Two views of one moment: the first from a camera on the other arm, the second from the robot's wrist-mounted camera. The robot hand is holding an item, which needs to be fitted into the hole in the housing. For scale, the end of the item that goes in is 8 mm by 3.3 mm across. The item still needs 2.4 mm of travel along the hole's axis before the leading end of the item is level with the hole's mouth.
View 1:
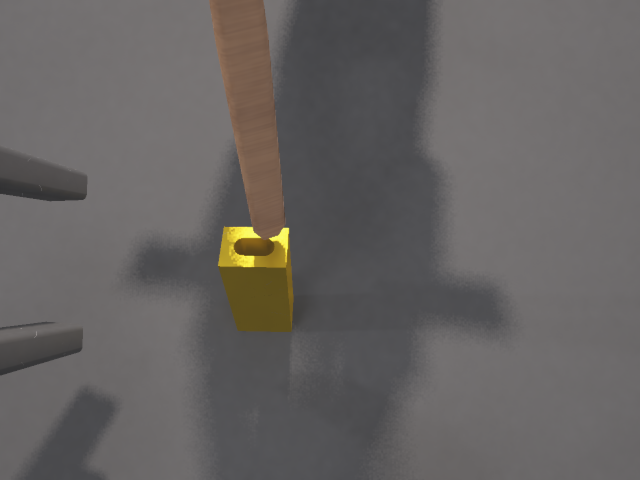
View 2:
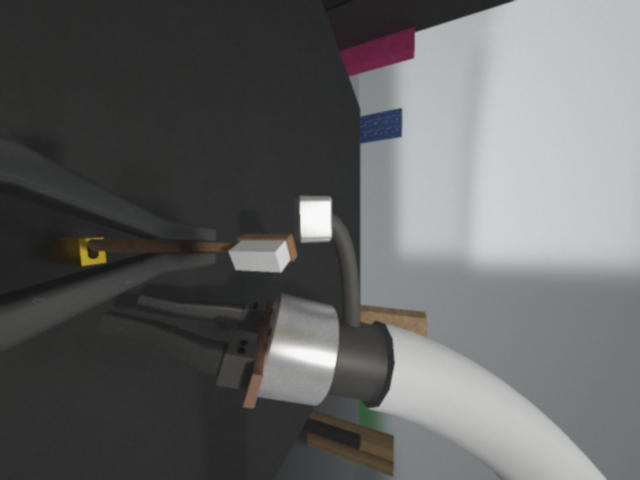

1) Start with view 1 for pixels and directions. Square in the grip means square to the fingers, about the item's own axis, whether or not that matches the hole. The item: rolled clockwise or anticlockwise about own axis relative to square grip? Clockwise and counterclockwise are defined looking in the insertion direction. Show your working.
Across its leading end, its midline runs from (261, 237) to (279, 231)
Square in the fingers, that would run from (260, 233) to (280, 235)
So it's rolled about 30° anticlockwise
So: anticlockwise
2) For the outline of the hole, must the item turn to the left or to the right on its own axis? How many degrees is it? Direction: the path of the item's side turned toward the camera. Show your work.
Across its leading end, its midline runs from (261, 237) to (279, 231)
Matched to the hole, that would run from (260, 234) to (280, 234)
So it's rolled about 23° to the right
So: left, 23 degrees
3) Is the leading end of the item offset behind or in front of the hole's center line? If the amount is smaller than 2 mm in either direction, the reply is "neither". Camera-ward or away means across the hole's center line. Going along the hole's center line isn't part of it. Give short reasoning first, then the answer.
View 1: leading end at (270, 234), hole at (254, 246)
View 2: leading end at (89, 245), hole at (93, 251)
Let g be the gap along the axis, d the offset away from view 1's camera, and s the offset to the right in view 1
s ≈ 4.4 mm
In view 1 it looks 2.2 mm out along the axis: 0.55 g + 0.83 d - 0.03 s = 2.2
In view 2 it looks -1.7 mm out along the axis: 0.38 g - 0.85 d - 0.35 s = -1.7
Solving: g = 2.4 mm, d = 1.2 mm
So: neither
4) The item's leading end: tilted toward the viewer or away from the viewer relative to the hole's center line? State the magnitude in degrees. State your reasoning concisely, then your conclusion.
If it were straight, the item would be seen about 35° from end-on
It's seen about 32° from end-on
Its tail end leans 35 - 32 = 3° toward the viewer, so its leading end points away from the viewer
So: away, 3 degrees
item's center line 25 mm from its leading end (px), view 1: (261, 169)
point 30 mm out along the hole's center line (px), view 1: (239, 163)
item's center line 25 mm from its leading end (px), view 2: (116, 245)
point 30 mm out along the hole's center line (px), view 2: (121, 252)
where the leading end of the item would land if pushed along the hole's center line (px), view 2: (87, 245)
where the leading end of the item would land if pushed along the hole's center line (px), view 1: (271, 240)
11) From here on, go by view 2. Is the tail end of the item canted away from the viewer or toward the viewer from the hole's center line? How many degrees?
away, 3 degrees
